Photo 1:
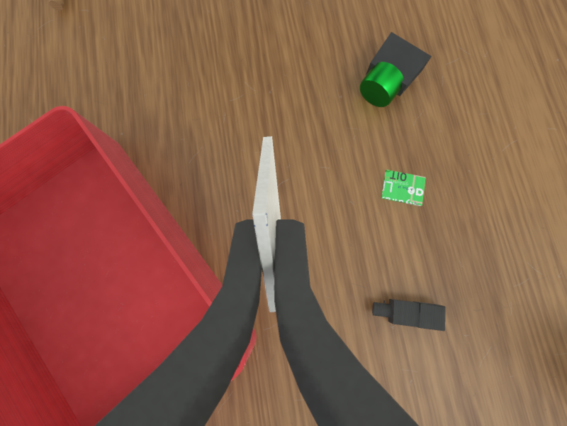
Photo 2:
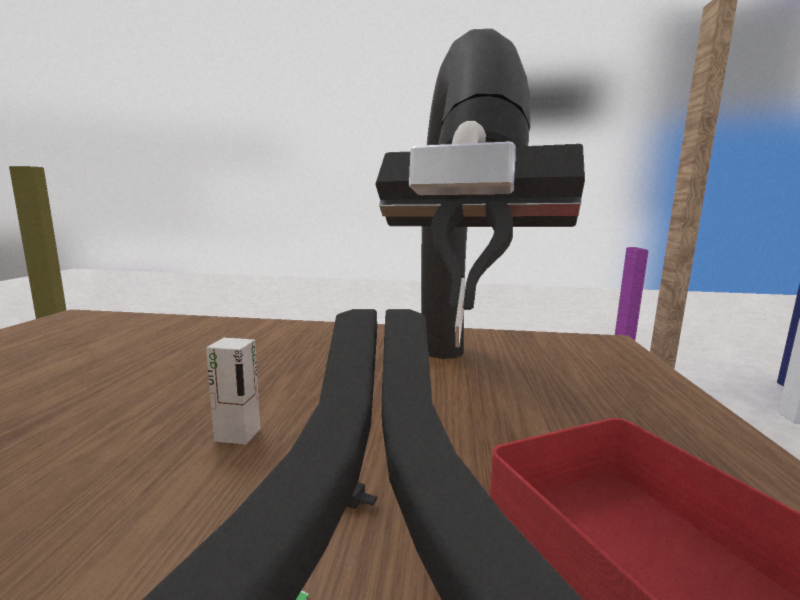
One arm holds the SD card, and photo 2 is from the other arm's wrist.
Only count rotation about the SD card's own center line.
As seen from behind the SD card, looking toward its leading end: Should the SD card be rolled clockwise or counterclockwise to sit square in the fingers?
Clockwise

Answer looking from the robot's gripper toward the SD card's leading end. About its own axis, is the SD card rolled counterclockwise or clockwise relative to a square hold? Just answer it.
Counterclockwise

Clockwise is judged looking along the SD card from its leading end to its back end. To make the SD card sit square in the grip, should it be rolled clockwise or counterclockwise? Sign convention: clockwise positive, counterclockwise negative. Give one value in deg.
-5
